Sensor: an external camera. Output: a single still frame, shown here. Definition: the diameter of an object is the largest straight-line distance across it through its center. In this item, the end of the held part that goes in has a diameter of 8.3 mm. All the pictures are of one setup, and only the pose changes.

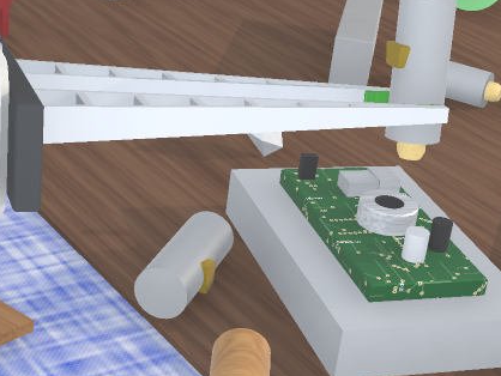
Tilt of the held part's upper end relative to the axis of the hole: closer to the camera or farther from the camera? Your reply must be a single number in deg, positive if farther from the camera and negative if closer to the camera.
+8.7
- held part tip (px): [409, 157]
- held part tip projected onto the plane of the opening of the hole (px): [399, 211]
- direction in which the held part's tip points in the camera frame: [-0.09, 0.96, 0.28]
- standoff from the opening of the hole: 18 mm

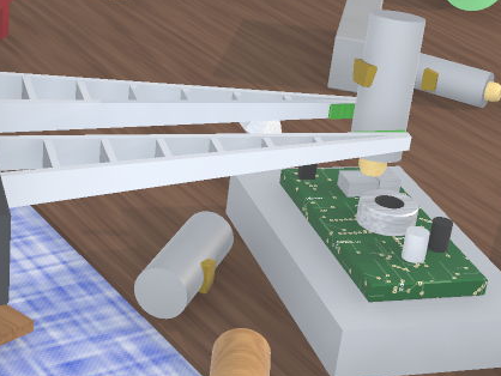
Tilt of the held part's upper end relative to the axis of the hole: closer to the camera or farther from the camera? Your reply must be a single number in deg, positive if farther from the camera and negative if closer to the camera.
+6.9
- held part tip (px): [371, 173]
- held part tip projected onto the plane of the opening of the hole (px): [365, 202]
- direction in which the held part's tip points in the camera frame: [-0.14, 0.94, 0.32]
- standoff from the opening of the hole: 10 mm

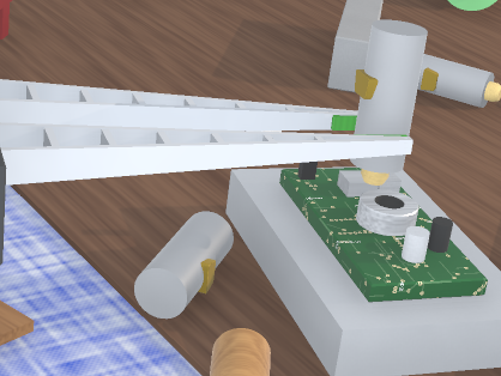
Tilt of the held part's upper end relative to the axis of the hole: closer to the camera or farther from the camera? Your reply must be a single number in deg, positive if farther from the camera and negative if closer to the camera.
+2.5
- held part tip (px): [373, 181]
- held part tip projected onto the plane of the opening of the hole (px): [369, 202]
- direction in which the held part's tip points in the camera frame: [-0.13, 0.91, 0.39]
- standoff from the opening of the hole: 7 mm

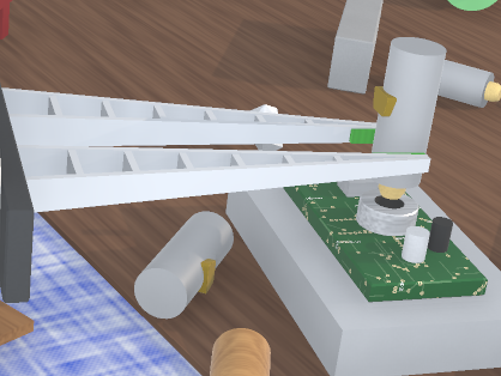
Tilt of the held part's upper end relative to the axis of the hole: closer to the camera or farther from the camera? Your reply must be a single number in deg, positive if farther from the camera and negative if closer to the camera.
0.0
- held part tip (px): [390, 195]
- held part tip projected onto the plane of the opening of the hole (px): [389, 201]
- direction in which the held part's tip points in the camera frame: [-0.13, 0.89, 0.43]
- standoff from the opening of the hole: 2 mm
